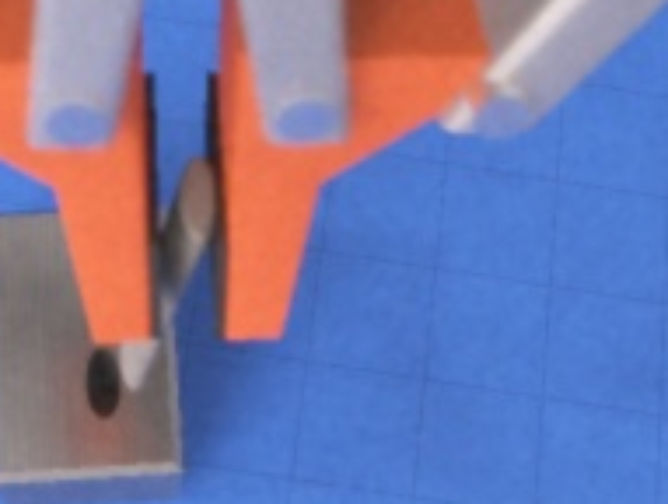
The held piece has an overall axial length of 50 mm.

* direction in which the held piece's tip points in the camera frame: [-0.20, 0.33, 0.92]
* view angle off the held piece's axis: 19°
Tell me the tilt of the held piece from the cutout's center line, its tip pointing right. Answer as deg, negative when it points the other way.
-8
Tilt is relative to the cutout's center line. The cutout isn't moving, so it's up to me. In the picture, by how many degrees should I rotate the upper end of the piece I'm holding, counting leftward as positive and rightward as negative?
8°
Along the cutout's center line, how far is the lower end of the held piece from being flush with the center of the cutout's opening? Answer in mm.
Unclear from nearly end-on: about 4 to 22 mm. A look from the side would settle it.
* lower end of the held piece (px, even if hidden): (133, 358)
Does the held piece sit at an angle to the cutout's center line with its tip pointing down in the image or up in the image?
down
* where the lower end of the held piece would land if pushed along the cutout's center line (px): (135, 378)
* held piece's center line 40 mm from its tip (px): (182, 237)
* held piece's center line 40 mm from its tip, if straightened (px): (124, 249)
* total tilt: 8°
